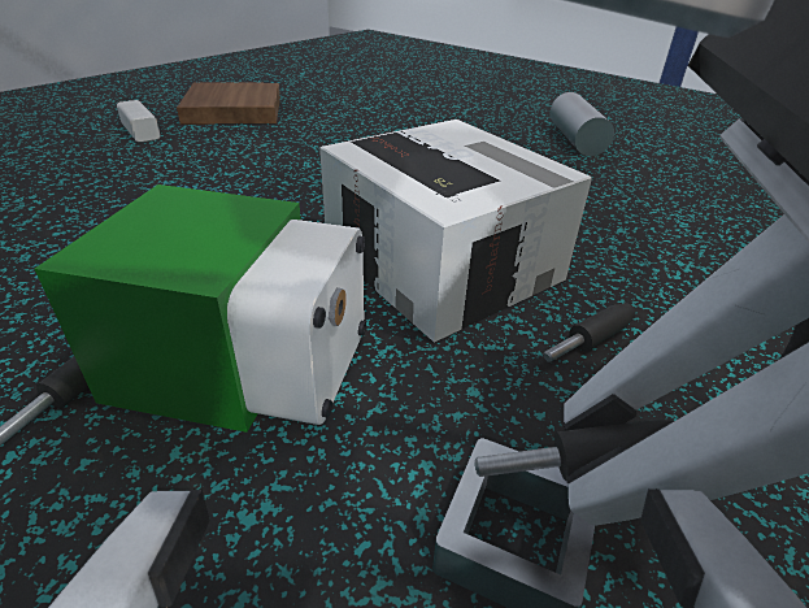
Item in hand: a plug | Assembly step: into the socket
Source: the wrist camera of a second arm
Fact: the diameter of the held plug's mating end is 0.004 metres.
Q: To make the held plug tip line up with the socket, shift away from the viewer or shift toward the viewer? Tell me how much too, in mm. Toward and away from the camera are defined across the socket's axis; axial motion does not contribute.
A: Away, 26.5 mm

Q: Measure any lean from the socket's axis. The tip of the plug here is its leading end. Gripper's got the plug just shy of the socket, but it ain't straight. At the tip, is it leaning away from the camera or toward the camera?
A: Toward

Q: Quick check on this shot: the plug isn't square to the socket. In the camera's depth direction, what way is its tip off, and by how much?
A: Toward the camera, 4°

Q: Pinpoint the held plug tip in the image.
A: (475, 467)

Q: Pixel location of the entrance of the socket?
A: (340, 307)

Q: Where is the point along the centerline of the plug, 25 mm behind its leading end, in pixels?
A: (594, 451)

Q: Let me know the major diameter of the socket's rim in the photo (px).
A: 16 px

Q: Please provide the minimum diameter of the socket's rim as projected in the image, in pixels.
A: 4 px

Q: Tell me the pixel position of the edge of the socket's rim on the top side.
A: (342, 299)

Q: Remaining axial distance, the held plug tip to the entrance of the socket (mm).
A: 42.4 mm

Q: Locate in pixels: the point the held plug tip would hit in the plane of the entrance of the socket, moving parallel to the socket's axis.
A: (283, 430)

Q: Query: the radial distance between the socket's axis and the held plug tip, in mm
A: 41.4 mm
